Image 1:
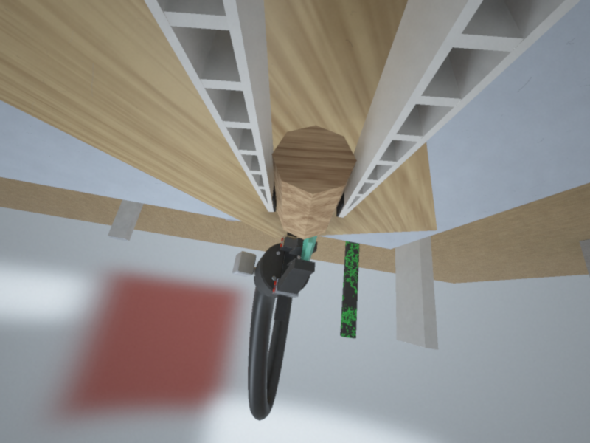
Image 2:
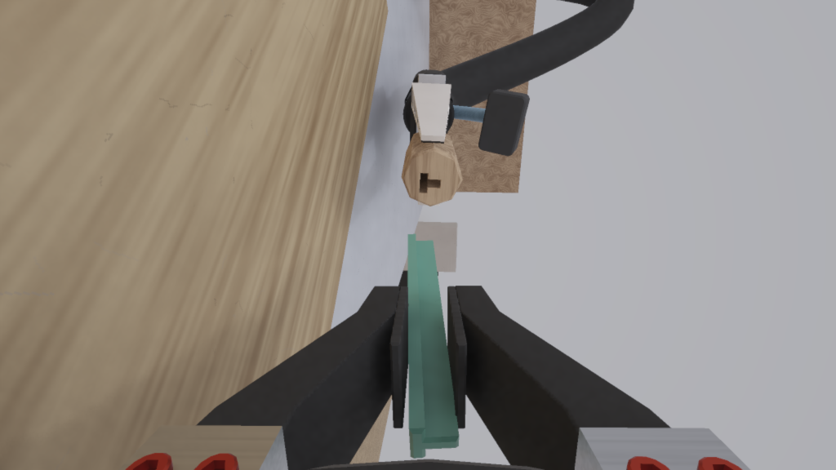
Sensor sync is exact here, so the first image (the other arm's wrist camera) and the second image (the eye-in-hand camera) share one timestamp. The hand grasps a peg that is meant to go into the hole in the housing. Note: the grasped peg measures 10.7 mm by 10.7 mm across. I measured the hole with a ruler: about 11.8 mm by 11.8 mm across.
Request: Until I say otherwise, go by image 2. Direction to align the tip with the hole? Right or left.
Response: right

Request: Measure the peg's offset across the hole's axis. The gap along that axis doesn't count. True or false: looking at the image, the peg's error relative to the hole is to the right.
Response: False

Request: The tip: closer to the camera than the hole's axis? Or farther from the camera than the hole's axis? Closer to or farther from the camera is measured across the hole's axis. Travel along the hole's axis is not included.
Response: farther

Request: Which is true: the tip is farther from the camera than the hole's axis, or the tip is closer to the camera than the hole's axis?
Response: farther

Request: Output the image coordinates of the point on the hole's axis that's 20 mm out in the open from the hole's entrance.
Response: (430, 197)

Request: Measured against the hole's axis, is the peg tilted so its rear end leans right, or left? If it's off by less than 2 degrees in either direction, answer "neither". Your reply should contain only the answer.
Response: right

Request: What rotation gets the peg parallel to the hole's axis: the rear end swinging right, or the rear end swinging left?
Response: left

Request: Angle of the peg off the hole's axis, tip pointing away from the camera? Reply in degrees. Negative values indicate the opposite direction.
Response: 0

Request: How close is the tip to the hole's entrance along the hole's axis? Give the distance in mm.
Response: 57 mm

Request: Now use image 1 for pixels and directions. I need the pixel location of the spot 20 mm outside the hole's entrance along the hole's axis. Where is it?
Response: (306, 224)

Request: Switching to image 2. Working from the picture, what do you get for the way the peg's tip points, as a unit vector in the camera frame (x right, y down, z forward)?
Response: [-0.03, -0.49, 0.87]

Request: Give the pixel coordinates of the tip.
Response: (420, 243)

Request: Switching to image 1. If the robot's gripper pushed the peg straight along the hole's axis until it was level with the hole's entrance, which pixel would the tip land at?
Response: (319, 207)

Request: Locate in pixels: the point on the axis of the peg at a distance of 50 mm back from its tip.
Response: (306, 254)

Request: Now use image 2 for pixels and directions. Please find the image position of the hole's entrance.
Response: (430, 183)

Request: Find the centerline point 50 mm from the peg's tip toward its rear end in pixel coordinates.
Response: (426, 327)

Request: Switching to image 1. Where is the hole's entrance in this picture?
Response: (309, 212)

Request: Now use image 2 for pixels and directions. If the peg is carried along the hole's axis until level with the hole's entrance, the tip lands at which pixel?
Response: (421, 193)

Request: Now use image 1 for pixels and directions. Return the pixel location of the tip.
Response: (311, 237)

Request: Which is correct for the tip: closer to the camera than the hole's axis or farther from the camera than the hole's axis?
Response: farther
